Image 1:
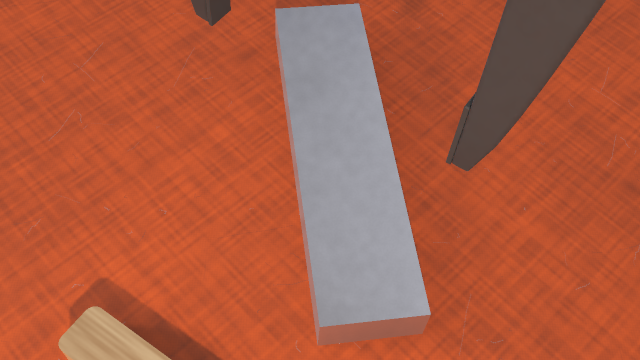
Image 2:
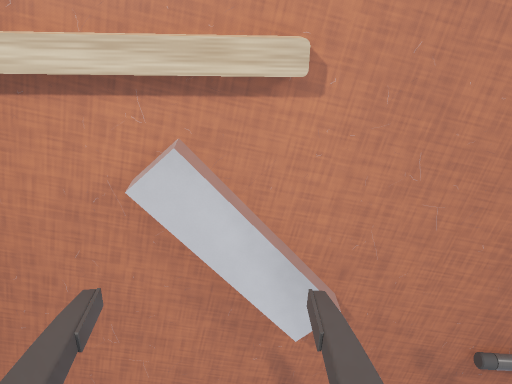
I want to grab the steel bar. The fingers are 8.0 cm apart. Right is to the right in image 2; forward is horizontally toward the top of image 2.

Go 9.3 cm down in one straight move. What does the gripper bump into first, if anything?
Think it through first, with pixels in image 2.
Path of the gripper's tip: (206, 296) to (217, 195)
Height above the table: 10.4 cm to 1.2 cm
After 8.7 cm, a finger hits the steel bar at (148, 205).
Answer: The steel bar
